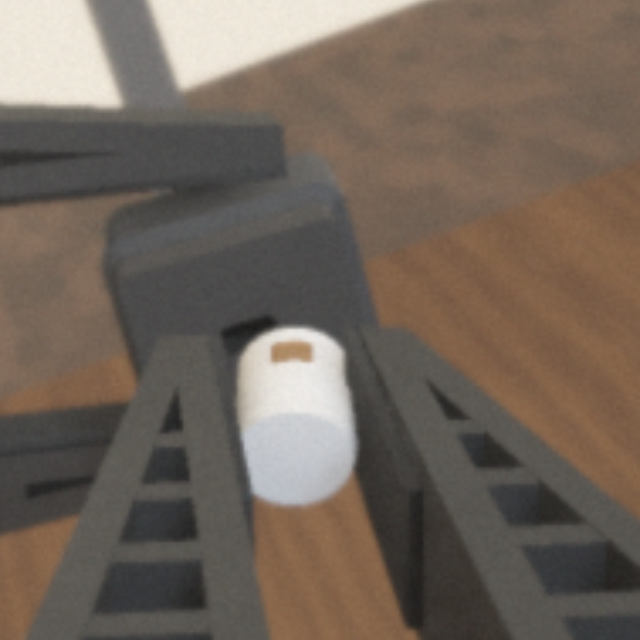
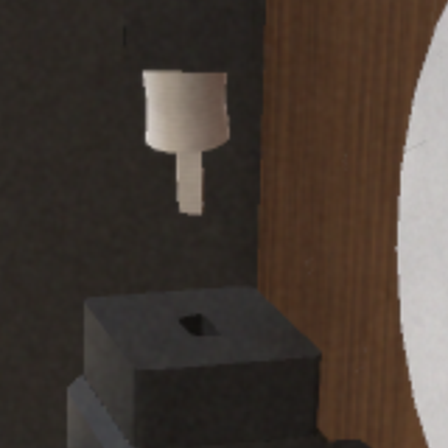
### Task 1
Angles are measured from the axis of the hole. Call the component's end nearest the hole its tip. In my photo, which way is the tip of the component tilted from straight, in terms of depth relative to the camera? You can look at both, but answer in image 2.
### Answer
Away from the camera

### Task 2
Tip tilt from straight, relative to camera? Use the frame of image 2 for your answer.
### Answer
4° away from the camera.

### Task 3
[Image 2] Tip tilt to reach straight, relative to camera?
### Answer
4° toward the camera.

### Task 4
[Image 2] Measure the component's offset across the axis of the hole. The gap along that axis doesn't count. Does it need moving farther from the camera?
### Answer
No.

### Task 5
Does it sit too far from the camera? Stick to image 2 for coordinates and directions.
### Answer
Yes.

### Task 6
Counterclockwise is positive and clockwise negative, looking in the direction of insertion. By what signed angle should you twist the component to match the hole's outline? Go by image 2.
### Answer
+14°

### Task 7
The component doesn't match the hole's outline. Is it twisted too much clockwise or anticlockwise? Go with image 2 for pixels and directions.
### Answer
clockwise

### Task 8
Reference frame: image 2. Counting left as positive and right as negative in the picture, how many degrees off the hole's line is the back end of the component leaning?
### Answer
4°

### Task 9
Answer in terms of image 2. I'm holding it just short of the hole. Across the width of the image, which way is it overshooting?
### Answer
To the left.

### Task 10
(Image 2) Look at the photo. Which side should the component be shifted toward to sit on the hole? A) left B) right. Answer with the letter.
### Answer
B

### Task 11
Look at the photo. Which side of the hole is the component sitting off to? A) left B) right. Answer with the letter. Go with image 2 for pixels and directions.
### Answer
A
